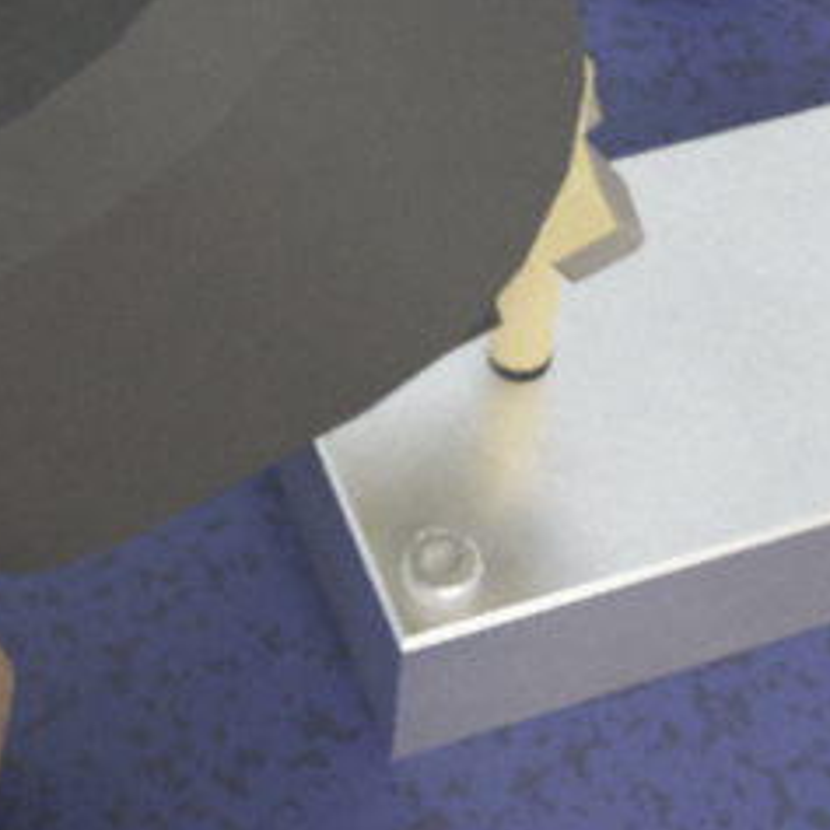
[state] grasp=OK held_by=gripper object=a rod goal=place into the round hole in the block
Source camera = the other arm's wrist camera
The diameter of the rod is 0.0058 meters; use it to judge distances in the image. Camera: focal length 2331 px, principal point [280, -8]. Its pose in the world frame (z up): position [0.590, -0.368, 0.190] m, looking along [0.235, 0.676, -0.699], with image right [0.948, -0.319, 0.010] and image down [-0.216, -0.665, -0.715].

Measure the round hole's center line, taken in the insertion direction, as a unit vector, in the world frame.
[0.00, 0.00, -1.00]
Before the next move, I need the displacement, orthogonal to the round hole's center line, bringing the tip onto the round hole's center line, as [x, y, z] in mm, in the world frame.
[0.1, -0.1, 0.0]
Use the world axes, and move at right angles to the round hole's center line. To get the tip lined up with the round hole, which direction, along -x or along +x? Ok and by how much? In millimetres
0 mm
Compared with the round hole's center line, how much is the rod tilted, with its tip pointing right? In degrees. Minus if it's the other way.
0
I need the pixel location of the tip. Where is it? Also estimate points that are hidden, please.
[518, 347]
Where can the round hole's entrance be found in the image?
[518, 355]
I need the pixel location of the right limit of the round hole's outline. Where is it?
[552, 360]
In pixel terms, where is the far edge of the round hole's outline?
[522, 328]
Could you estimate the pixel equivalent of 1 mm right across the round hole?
11.1
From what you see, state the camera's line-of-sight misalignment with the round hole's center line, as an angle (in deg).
37°
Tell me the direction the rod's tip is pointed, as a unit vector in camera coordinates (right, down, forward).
[-0.01, 0.72, 0.70]
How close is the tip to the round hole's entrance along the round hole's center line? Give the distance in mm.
1 mm
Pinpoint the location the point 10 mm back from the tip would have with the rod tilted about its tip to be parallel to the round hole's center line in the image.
[527, 278]
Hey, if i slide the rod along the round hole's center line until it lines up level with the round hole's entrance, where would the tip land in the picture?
[517, 354]
